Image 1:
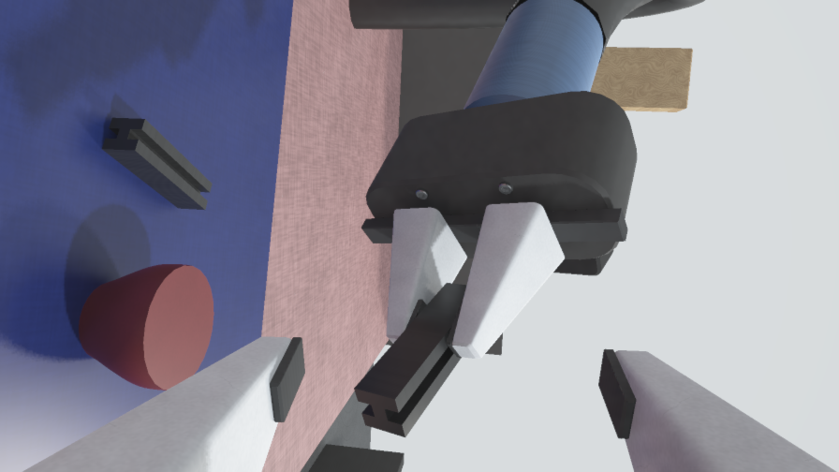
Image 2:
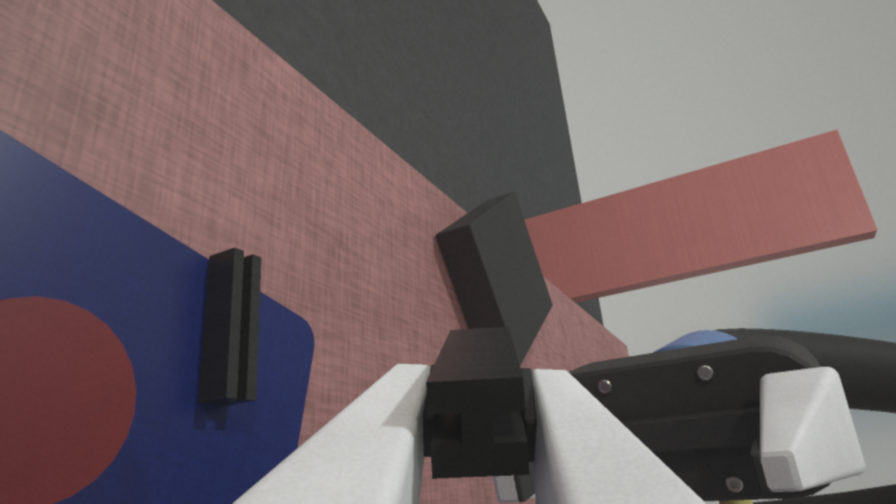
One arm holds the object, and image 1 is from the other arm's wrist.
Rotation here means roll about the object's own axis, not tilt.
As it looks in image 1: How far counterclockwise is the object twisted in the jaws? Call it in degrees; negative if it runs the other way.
-5
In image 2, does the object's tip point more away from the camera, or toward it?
Away
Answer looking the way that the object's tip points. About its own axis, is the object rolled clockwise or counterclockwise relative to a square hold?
Counterclockwise
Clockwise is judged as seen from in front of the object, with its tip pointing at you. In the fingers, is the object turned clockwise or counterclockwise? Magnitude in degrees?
5 degrees clockwise
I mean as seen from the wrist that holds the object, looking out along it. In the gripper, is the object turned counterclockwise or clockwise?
Counterclockwise
